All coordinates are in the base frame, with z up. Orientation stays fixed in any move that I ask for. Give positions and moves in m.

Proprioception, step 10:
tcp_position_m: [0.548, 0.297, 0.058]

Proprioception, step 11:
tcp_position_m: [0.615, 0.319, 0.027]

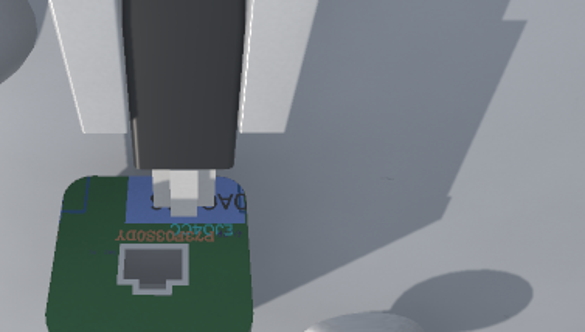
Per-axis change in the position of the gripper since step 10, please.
[0.067, 0.022, -0.031]
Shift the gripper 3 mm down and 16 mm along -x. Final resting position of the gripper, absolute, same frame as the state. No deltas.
[0.599, 0.319, 0.024]
